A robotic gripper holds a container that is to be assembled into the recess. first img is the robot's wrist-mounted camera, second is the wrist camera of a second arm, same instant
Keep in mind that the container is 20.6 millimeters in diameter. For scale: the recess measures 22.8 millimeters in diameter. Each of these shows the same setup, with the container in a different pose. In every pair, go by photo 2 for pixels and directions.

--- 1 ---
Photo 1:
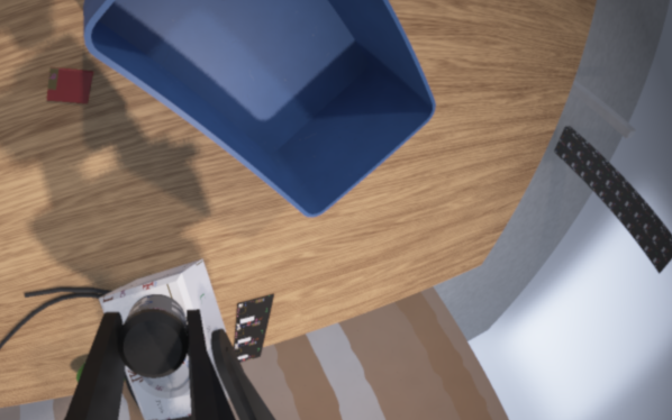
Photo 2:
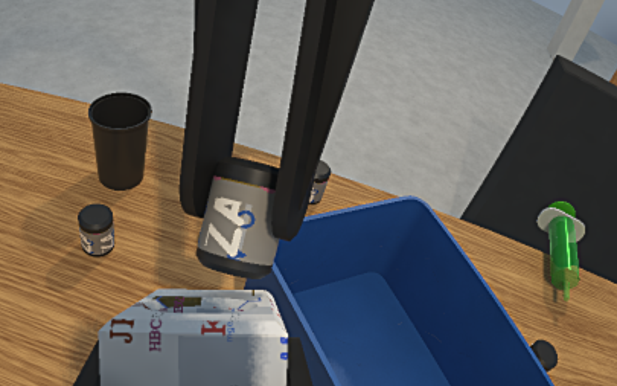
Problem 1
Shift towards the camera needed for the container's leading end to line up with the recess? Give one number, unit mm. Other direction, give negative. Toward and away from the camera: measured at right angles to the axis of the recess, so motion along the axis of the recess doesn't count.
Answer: 20
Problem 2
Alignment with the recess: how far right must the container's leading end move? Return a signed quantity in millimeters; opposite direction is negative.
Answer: -8
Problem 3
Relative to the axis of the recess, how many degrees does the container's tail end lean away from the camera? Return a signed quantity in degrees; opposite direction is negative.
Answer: -4.9
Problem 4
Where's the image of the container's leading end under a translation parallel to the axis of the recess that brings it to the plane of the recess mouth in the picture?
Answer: [231, 294]
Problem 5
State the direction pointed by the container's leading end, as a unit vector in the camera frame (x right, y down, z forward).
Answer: [-0.23, 0.96, 0.16]
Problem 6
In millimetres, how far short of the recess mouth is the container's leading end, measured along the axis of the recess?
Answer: 6 mm

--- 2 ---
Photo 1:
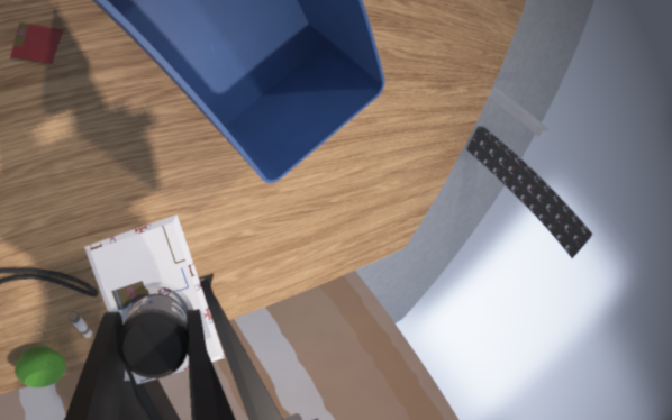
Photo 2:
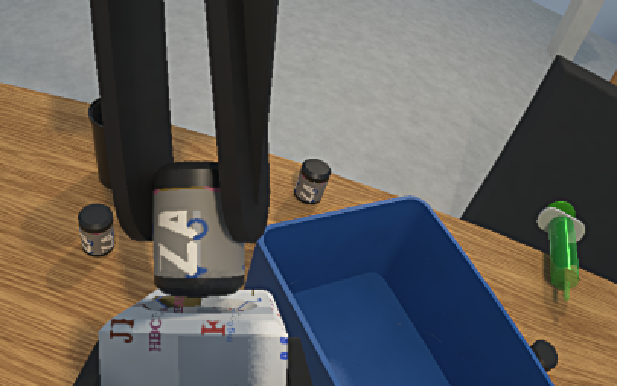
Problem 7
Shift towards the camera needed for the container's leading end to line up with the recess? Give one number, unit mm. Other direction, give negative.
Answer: 0
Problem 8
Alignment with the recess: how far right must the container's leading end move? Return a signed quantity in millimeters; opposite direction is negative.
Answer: 0
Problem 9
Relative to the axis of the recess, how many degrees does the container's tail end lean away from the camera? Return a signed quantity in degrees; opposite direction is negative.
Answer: -0.2
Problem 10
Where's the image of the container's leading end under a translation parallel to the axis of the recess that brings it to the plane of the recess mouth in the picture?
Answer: [199, 304]
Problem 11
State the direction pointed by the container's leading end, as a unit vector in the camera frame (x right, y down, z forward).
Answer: [0.00, 1.00, 0.09]
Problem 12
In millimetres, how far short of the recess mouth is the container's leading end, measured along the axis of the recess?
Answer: 3 mm
